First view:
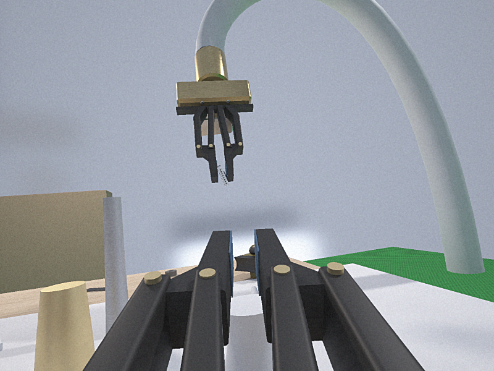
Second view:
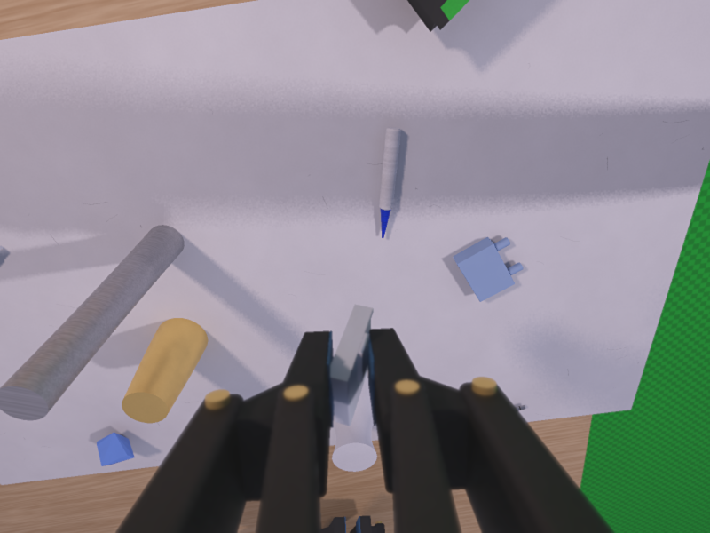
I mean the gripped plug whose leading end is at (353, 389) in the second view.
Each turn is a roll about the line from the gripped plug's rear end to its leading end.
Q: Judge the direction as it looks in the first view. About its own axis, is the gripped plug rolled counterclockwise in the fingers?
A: Yes

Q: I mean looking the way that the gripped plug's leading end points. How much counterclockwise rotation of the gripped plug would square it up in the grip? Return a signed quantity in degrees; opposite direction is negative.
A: 19

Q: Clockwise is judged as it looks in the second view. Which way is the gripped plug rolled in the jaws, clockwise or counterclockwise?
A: Clockwise

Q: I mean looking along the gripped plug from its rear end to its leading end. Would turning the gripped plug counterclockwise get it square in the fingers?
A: Yes
